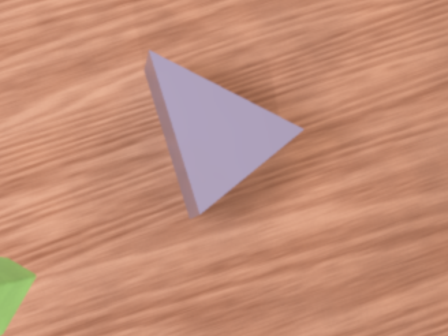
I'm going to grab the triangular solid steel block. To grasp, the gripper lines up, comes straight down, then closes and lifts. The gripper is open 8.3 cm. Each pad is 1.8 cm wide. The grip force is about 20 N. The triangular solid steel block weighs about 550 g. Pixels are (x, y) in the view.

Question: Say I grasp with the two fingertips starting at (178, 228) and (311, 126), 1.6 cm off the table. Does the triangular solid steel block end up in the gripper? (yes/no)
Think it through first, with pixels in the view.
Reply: Way in: clear.
The fingers overlap it by 1.4 cm from their tips.
Width at the pads: 6.3 cm
Once gripped, the pads press on it head-on.
Weight: about 550 g
Center of mass: (211, 136), 2.3 cm horizontally from the middle of where it's gripped
The pads can hold that.
Answer: yes
